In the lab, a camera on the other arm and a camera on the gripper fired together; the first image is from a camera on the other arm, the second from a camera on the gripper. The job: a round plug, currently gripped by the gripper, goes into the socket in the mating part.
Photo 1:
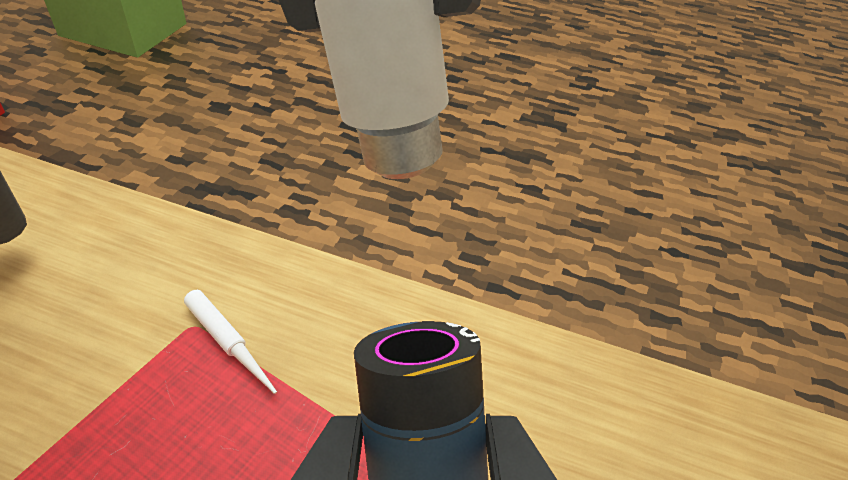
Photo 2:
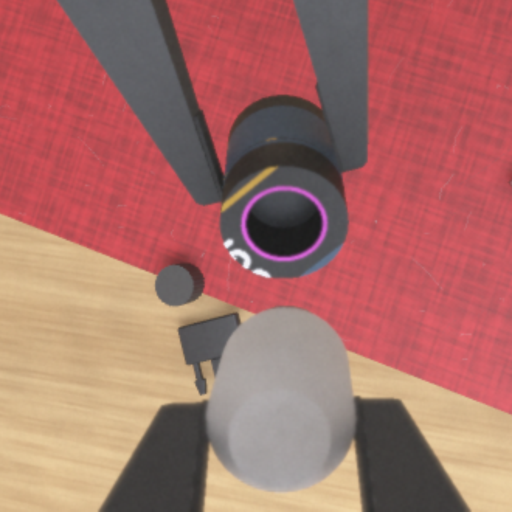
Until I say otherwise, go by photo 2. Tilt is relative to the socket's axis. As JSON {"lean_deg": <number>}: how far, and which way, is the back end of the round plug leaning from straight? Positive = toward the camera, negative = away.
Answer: {"lean_deg": 20}

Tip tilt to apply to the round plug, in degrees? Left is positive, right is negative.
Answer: +2°

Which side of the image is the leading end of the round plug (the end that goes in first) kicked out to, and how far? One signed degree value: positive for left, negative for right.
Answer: -2°

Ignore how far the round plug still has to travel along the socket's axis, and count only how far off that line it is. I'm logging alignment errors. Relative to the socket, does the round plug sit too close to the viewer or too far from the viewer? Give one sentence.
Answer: It sits too far from the viewer.

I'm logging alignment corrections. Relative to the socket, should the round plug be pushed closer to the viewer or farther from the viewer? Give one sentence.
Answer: It should be pushed closer to the viewer.
